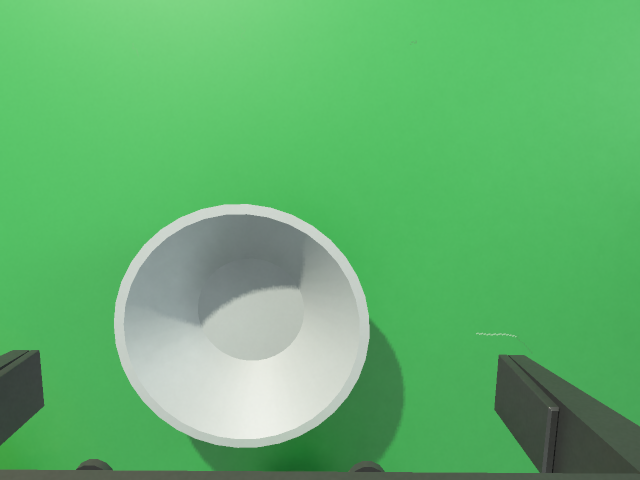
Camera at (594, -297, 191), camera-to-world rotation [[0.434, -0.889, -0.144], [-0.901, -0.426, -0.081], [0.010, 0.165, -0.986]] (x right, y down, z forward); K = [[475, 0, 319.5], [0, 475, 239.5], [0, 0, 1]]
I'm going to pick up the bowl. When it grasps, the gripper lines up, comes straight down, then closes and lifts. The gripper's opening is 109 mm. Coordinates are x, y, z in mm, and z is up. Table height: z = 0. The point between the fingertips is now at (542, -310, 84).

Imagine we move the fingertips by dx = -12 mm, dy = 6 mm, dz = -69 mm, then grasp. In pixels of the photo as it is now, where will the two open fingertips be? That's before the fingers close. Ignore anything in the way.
(118, 316) and (399, 319)

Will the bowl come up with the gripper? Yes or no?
Yes

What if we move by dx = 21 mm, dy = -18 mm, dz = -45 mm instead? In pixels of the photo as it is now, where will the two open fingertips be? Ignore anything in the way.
(192, 285) and (521, 288)

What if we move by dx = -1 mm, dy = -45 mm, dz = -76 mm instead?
(253, 338) and (521, 341)
